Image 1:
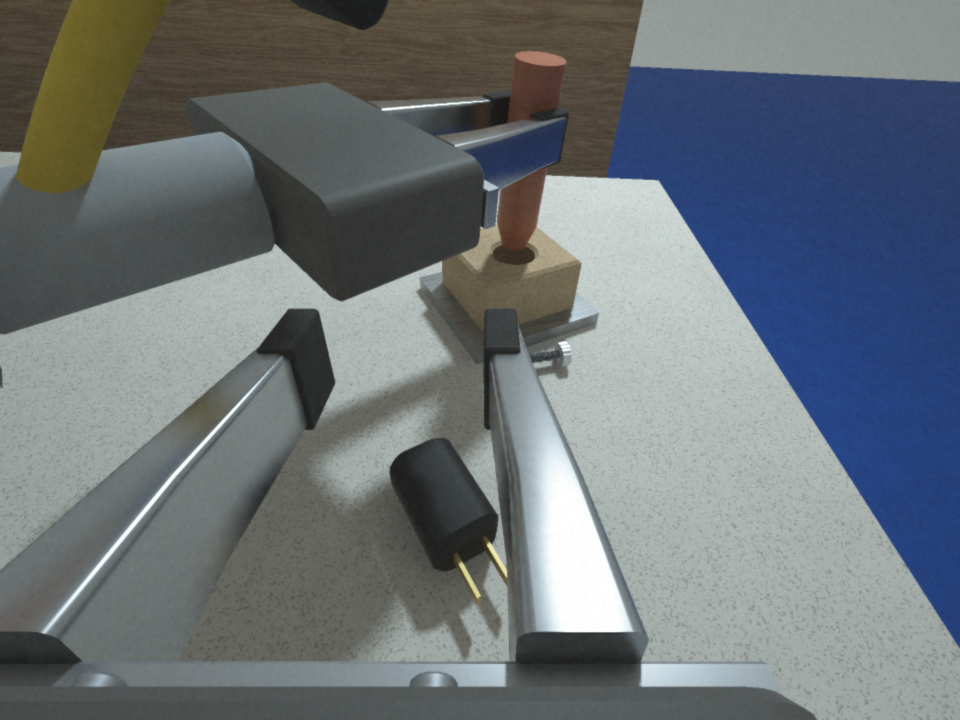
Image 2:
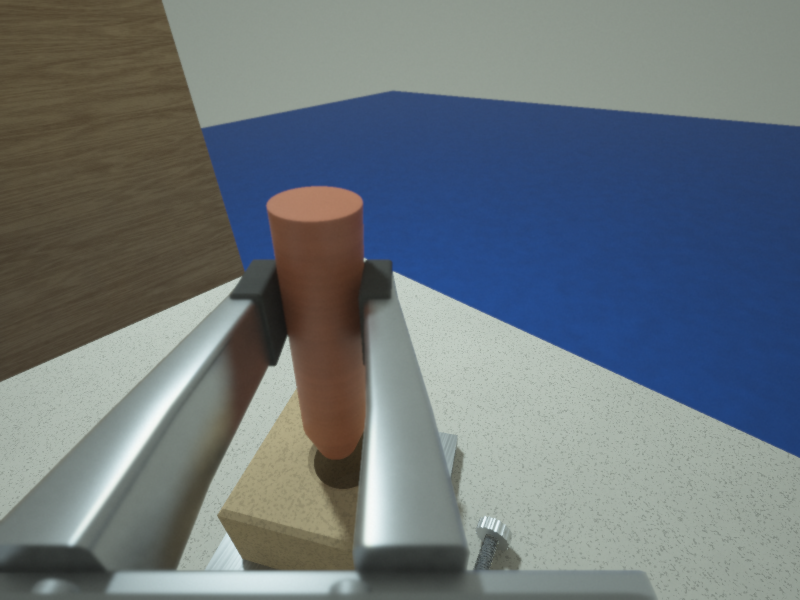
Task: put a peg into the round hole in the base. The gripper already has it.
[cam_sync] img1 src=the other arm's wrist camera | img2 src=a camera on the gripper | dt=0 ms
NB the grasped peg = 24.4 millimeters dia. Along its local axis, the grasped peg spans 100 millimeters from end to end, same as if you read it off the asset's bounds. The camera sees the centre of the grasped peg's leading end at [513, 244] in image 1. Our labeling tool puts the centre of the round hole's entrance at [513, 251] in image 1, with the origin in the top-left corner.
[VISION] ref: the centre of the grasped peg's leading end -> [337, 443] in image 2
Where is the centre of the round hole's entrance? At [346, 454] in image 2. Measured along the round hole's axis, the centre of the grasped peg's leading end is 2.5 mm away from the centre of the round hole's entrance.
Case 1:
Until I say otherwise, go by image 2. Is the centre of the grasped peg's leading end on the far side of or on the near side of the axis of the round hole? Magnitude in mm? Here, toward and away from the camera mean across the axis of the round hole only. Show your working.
Image 2: tip at [337, 443], round hole at [346, 454]
Image 1: tip at [513, 244], round hole at [513, 251]
Let g be the gap along the axis, d the offset away from image 2's camera, and s the offset to the right in image 2
s ≈ -2.6 mm
In image 2 it looks 4.9 mm out along the axis: 0.58 g + 0.81 d + 0.01 s = 4.9
In image 1 it looks 4.7 mm out along the axis: 0.87 g + 0.45 d - 0.22 s = 4.7
Solving: g = 2.5 mm, d = 4.3 mm
Final answer: Far side, 4.3 mm

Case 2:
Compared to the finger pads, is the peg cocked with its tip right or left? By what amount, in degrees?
Left, 2°

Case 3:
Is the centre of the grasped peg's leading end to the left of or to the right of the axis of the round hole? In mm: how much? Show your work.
Tip at [337, 443], round hole at [346, 454]
Gap along the axis ≈ 2.5 mm
Pushed straight in, it lands at [338, 446]
Its miss has a component of 6.7 px left
Scale that way ≈ 2.57 px/mm
Offset = 6.7 / 2.57 = 2.6 mm
Final answer: Left, 2.6 mm

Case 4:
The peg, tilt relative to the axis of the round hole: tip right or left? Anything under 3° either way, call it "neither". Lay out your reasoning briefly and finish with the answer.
Tip at [337, 443]
50 mm back along its center line: [329, 348]
If it were straight, that would be at [317, 348]
The difference has a component of 11.2 px right
At about 3.1 px/mm, that's 11.2 / 3.1 = 3.6 mm
Its tail end leans asin(3.6 / 50) = 4° that way, so its tip points left
Final answer: Left

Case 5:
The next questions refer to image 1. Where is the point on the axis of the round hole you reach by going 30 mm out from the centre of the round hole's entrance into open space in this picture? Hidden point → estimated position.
[517, 205]

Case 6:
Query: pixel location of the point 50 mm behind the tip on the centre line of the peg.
[525, 164]

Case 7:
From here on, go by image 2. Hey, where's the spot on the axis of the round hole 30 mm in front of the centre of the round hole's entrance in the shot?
[336, 402]

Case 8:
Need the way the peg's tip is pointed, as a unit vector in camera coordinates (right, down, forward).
[-0.03, 0.82, 0.57]

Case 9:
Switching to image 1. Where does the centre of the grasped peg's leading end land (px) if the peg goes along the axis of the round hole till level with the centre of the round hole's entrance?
[513, 247]

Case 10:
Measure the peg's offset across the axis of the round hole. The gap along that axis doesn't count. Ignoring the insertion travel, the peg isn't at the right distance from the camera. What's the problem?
It's too far from the camera.

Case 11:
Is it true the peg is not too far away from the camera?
No
